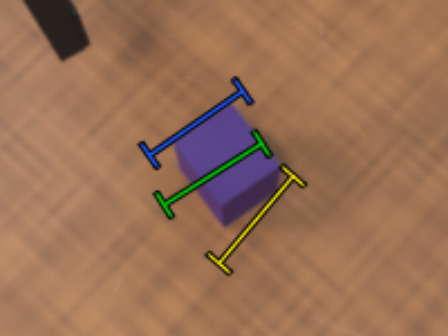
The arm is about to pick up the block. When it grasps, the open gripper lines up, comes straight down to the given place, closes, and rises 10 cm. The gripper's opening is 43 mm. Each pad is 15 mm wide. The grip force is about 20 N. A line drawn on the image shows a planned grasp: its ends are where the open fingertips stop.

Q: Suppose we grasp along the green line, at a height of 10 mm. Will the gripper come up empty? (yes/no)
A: no
